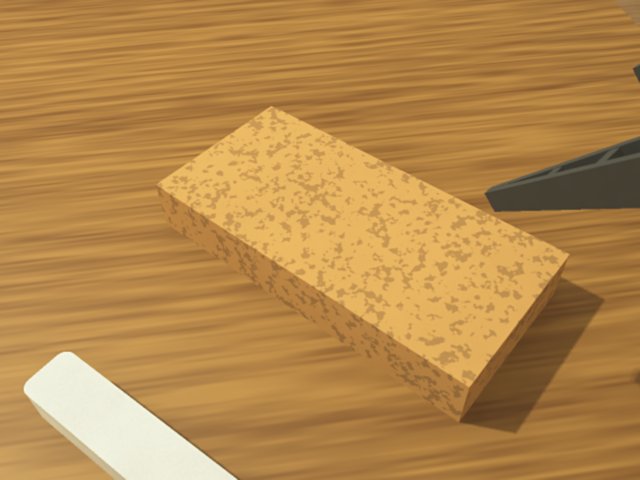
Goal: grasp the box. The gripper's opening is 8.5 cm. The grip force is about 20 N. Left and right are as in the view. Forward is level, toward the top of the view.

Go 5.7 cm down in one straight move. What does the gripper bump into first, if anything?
The box
